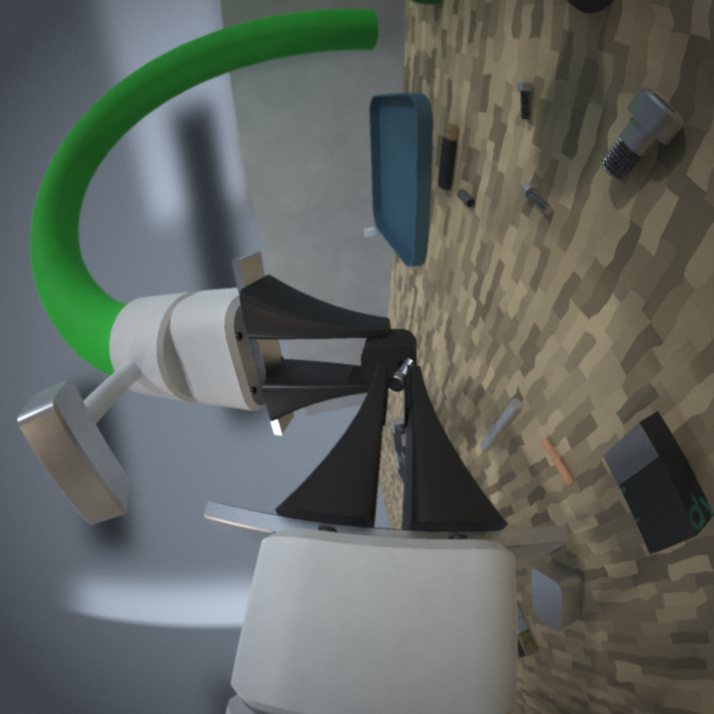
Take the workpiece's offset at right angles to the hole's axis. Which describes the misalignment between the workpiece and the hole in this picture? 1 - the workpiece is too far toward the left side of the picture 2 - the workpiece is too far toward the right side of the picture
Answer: 2
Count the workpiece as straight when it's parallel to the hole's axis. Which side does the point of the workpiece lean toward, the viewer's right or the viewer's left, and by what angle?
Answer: The viewer's right, 15°
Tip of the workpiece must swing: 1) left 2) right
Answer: 1
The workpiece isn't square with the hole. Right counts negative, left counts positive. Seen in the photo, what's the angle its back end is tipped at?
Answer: 15°
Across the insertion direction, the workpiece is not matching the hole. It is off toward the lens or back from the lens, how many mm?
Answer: Toward the lens, 2 mm.
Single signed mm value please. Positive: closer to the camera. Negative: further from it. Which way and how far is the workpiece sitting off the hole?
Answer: 2
